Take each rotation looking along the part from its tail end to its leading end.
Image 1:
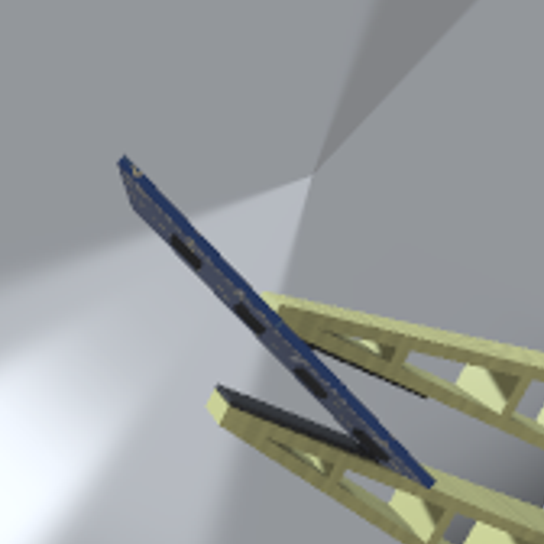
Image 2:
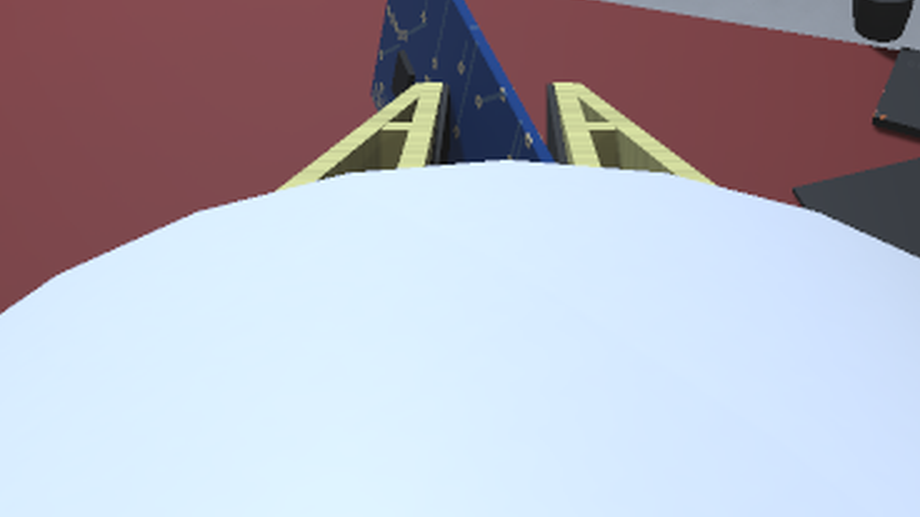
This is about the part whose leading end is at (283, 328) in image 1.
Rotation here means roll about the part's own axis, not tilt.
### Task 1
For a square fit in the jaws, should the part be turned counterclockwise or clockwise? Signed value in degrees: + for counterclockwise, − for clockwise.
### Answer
-19.9
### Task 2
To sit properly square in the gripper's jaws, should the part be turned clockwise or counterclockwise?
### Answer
Clockwise
